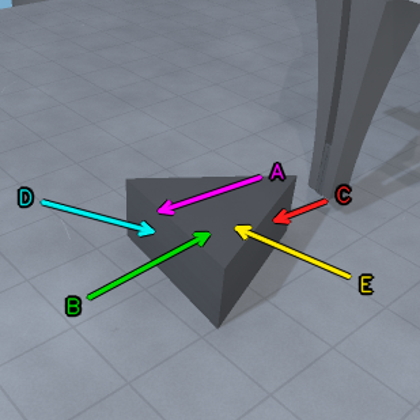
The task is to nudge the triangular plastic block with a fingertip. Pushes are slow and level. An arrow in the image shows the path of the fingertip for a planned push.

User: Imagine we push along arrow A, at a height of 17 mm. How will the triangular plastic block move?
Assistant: It slides, and turns counterclockwise by about 20° (seen from above).
